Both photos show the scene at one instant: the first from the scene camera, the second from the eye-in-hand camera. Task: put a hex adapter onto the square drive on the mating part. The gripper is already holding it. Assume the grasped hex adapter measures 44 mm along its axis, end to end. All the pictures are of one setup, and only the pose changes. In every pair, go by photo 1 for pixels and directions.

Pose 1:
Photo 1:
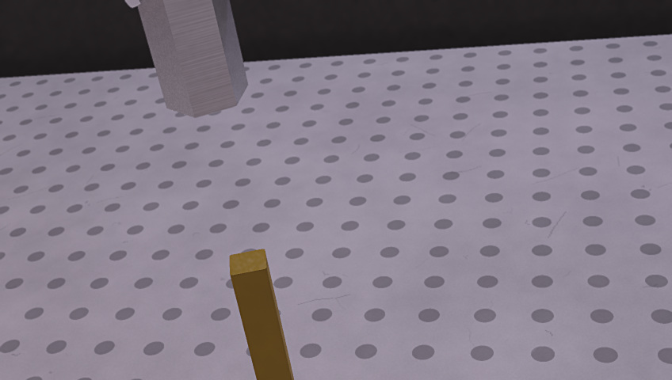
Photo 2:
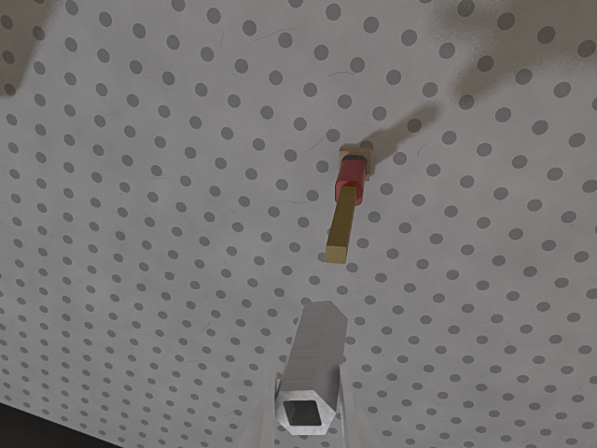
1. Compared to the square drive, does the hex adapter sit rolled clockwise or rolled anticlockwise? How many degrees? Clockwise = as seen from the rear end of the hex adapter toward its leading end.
Anticlockwise, 12 degrees
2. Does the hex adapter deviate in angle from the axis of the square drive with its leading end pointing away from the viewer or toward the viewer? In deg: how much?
Away, 4 degrees
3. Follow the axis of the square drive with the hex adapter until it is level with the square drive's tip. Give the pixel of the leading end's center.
[247, 261]

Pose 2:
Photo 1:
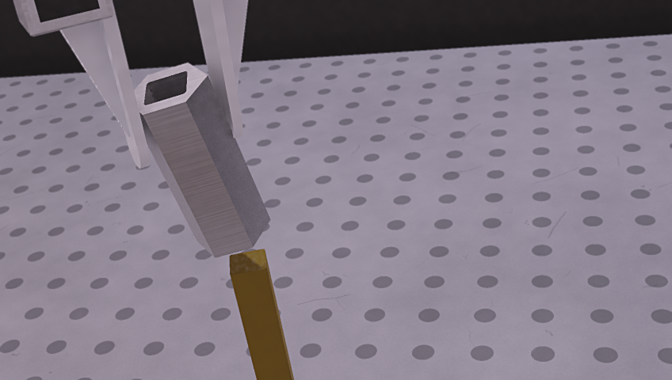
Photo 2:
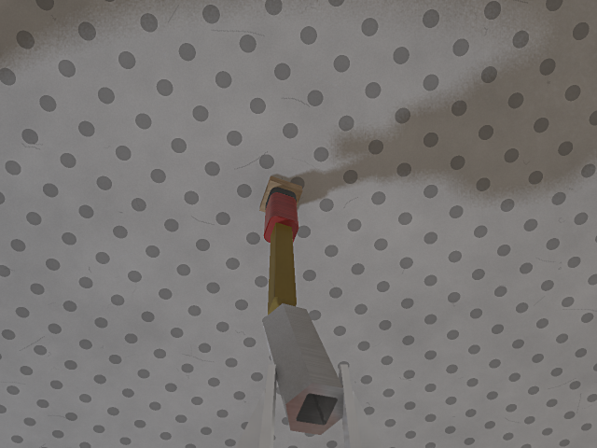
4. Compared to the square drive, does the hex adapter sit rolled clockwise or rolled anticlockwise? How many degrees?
Clockwise, 3 degrees
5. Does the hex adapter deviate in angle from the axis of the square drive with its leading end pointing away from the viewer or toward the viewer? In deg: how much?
Away, 7 degrees
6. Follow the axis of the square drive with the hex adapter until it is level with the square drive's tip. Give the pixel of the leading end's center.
[241, 263]

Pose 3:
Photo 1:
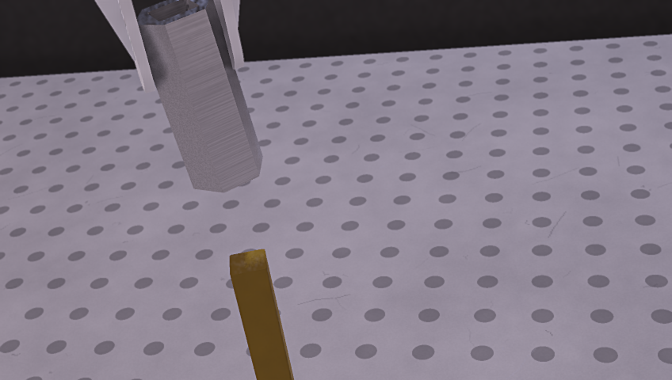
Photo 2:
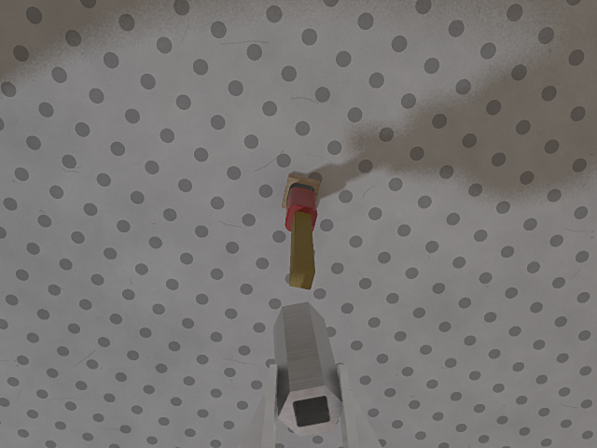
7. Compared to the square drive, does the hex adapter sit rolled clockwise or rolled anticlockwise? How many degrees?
Anticlockwise, 22 degrees
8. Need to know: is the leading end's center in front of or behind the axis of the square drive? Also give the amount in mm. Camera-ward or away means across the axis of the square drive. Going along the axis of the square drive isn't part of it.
Behind, 7.2 mm
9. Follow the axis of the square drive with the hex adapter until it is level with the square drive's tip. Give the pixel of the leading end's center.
[246, 246]

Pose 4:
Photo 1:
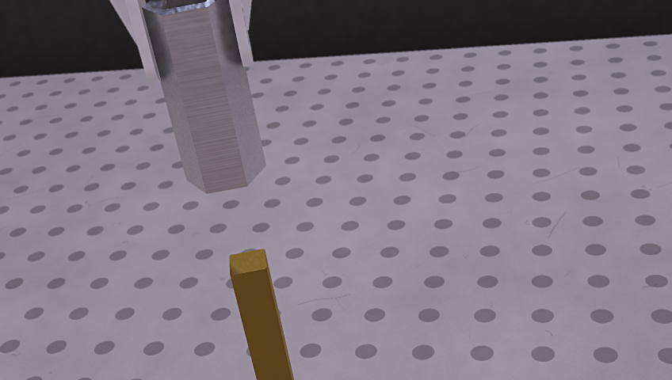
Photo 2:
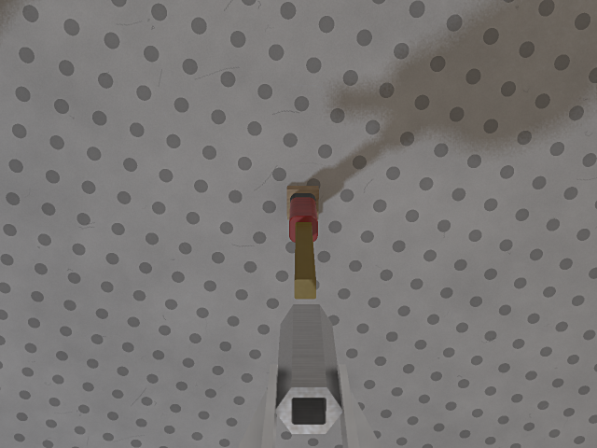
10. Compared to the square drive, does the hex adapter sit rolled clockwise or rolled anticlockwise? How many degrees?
0 degrees
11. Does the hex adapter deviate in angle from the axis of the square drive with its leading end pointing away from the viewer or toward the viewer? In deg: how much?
0 degrees
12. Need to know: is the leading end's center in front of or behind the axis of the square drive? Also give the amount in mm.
0.0 mm
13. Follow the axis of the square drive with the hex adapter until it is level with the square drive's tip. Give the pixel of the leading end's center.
[247, 261]
